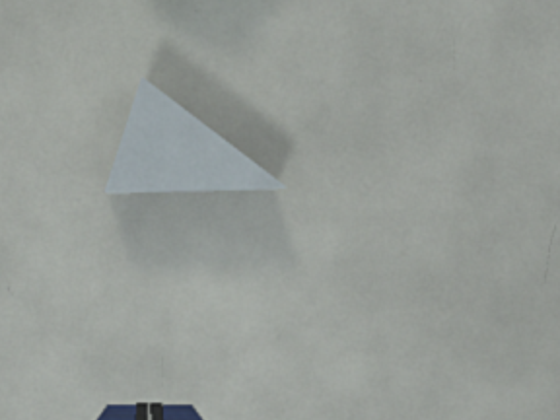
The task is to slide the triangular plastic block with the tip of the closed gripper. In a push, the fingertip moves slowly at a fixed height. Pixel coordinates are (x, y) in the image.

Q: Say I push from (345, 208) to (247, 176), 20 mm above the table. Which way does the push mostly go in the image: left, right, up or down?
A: left

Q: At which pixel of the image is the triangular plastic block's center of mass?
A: (176, 154)

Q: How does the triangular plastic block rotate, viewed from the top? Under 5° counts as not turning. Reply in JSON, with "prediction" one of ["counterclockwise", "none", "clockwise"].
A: {"prediction": "none"}
